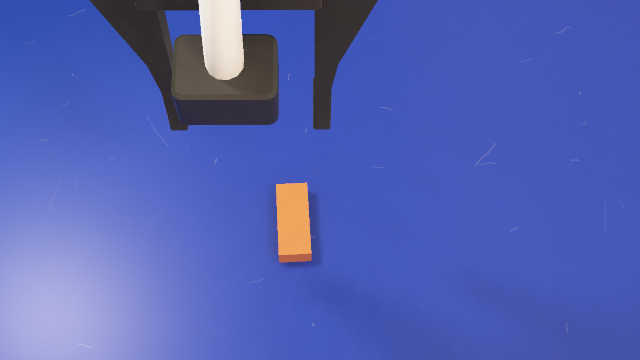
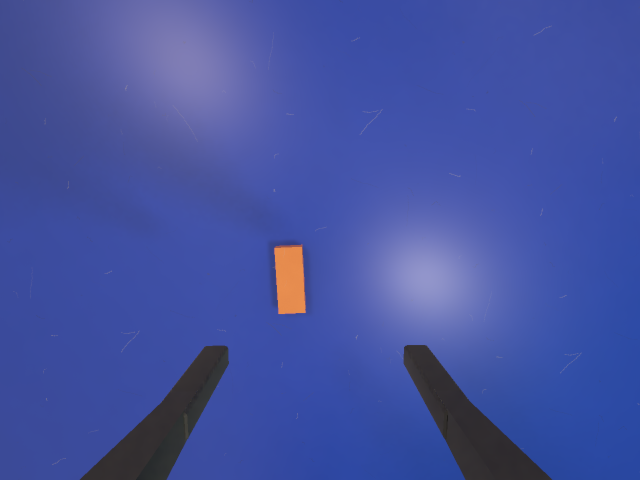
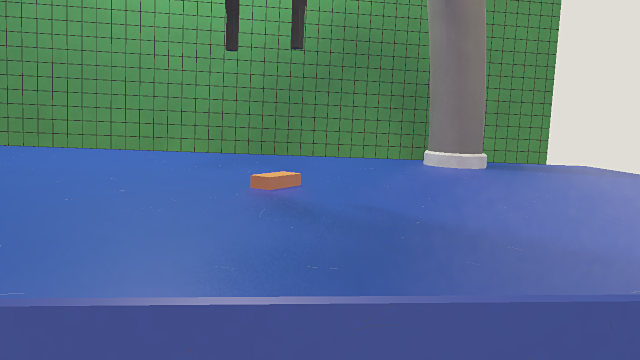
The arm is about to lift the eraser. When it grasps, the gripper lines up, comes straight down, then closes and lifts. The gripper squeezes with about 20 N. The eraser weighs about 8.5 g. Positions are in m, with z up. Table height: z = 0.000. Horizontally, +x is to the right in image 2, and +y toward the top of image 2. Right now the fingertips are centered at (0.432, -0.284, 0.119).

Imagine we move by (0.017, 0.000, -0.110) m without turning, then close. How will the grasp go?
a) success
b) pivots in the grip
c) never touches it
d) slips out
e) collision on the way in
e
